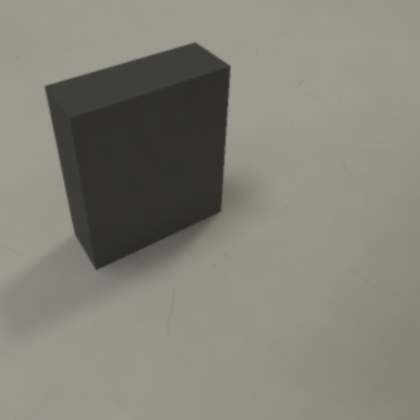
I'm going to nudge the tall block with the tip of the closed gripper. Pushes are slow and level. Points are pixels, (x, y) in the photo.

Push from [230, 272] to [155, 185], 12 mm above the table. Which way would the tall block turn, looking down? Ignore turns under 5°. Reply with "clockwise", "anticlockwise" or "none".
anticlockwise
